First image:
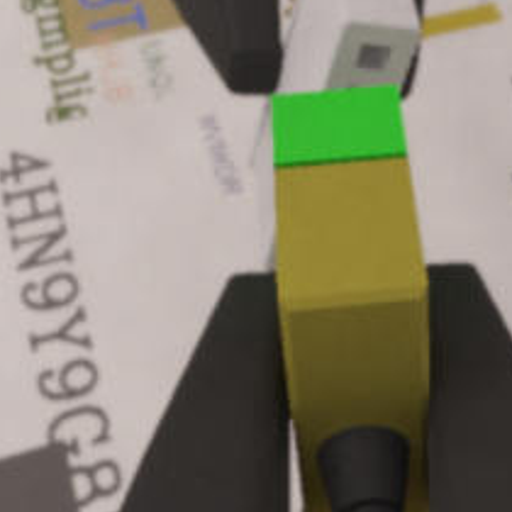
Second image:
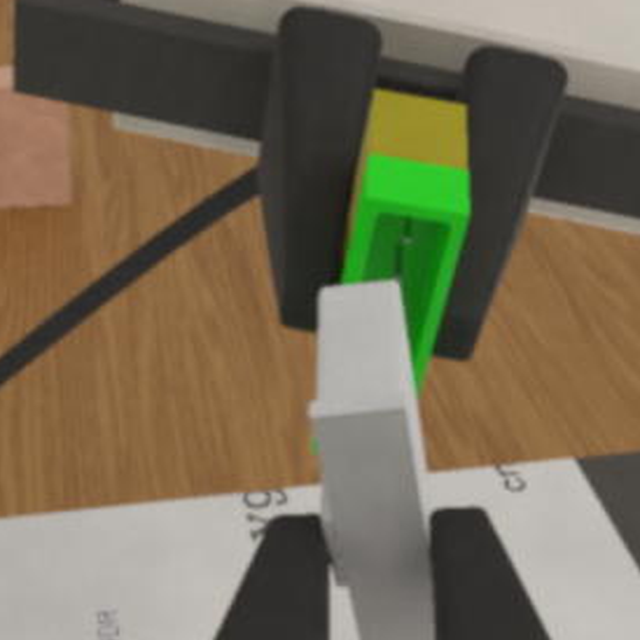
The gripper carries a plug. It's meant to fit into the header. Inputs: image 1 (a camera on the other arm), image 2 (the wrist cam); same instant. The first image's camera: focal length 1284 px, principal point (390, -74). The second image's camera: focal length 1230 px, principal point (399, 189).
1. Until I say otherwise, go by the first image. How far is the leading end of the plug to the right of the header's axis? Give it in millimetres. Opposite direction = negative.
0.0
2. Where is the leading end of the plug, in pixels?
(337, 158)
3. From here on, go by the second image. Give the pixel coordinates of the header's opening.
(384, 342)
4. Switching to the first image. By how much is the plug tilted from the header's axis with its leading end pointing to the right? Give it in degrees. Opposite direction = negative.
3
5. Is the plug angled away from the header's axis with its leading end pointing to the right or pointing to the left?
Right
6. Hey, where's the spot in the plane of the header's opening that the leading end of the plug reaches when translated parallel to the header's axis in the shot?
(344, 240)
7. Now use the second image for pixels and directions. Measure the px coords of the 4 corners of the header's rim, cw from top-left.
(377, 210), (452, 223), (389, 454), (324, 444)
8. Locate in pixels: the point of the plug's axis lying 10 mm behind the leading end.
(382, 478)
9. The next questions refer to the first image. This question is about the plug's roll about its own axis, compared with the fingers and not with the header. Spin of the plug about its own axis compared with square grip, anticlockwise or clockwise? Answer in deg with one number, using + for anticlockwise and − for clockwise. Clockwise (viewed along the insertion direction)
5
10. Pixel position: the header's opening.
(344, 240)
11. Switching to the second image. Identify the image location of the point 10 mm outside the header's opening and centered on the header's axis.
(381, 401)
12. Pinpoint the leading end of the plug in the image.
(380, 410)
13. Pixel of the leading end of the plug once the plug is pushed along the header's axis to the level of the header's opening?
(383, 341)
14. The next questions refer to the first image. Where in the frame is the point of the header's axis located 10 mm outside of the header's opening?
(338, 169)
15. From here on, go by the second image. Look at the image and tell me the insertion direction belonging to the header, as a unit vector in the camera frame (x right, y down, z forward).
[0.02, -0.59, 0.81]
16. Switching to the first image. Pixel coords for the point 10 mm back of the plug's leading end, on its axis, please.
(327, 96)
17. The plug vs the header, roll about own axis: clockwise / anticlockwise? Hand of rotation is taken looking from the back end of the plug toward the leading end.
Anticlockwise
